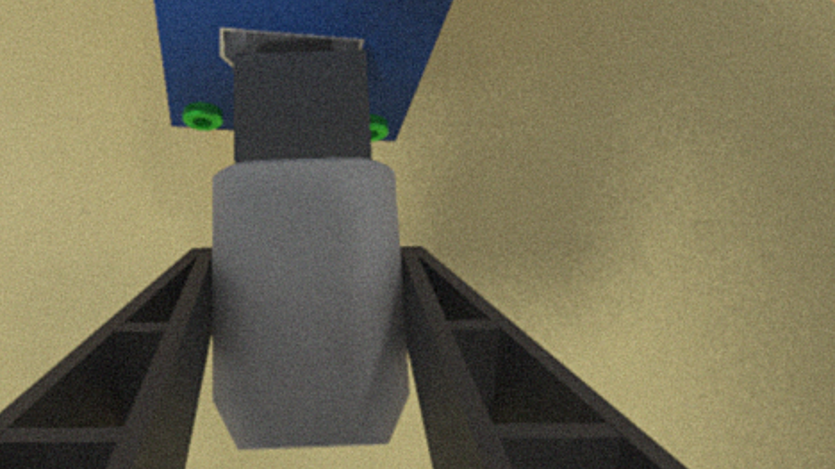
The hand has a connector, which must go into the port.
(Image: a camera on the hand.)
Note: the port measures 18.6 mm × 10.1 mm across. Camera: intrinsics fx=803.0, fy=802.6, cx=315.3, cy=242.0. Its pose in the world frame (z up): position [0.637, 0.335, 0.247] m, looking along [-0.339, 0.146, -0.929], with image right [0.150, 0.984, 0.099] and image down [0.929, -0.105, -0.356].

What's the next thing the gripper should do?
Swing the connector's back end 4° to the left and 5° nearer to the camera, pivoting on its tip. Twist it 5° clockwise, as seen from its back end. Shift the connector 1 mm to the left. Then guide it straight in.

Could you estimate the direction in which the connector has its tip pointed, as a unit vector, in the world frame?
[-0.99, 0.10, 0.09]

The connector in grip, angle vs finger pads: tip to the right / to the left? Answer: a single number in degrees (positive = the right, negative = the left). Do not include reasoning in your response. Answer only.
-2

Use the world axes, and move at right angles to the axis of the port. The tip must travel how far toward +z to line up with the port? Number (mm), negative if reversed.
-1

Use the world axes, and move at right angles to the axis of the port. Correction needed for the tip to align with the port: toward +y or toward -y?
-y

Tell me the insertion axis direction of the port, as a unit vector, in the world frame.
[-0.98, 0.17, 0.00]
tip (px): (299,67)
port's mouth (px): (289,56)
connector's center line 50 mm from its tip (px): (312,434)
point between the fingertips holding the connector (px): (307,274)
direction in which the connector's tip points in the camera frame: [-0.04, -0.96, 0.27]
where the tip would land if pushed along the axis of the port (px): (300,55)
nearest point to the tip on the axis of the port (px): (289,69)
